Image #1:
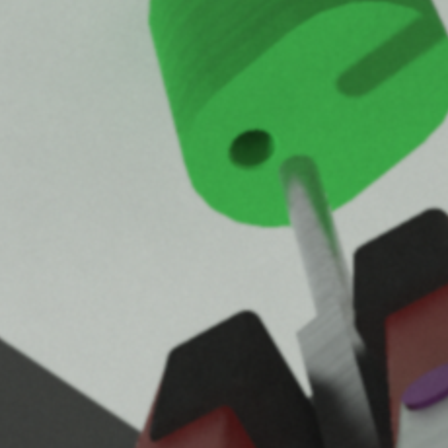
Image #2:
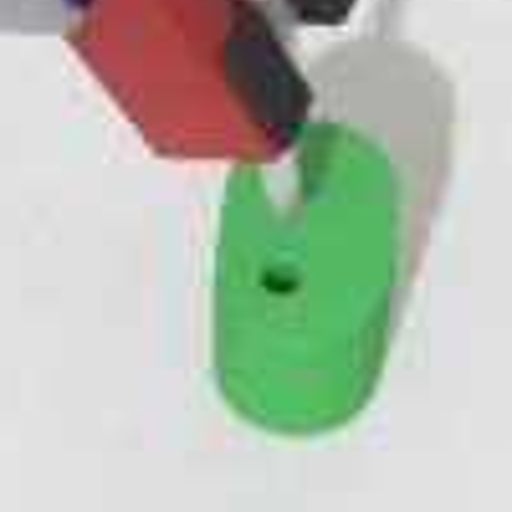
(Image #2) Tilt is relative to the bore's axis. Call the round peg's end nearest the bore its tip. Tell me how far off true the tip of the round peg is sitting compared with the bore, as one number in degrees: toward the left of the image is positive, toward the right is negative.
-6.6°
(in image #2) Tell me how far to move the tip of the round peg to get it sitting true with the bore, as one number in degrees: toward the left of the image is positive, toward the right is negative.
6.6°
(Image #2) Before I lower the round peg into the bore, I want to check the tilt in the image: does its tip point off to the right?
Yes
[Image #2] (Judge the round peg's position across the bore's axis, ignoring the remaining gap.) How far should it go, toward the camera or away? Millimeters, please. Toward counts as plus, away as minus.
+4.0 mm
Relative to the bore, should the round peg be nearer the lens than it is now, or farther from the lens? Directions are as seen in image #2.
Nearer
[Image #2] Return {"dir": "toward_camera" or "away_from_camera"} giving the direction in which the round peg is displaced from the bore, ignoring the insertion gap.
{"dir": "away_from_camera"}
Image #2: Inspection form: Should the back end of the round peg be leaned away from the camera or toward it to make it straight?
The back end should be leaned 2.7° toward the camera.
